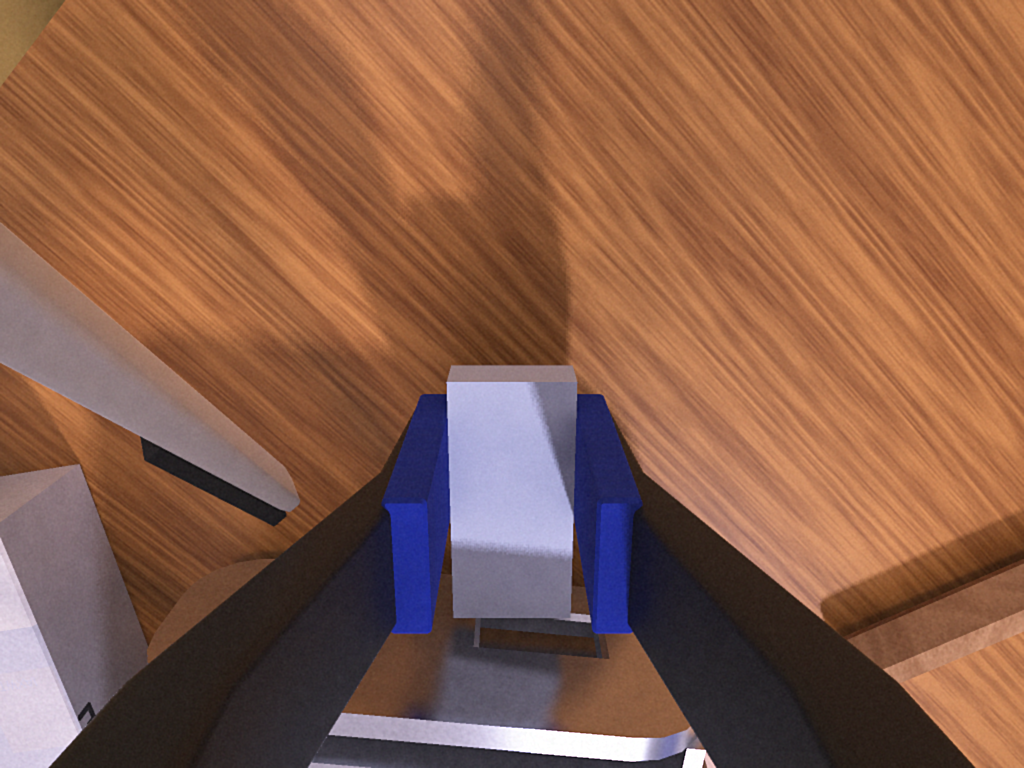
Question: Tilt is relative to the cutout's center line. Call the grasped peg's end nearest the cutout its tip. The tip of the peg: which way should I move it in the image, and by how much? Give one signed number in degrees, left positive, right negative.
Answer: 6°
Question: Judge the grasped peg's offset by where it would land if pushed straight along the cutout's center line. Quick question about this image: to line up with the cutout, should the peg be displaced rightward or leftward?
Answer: It should be displaced rightward.
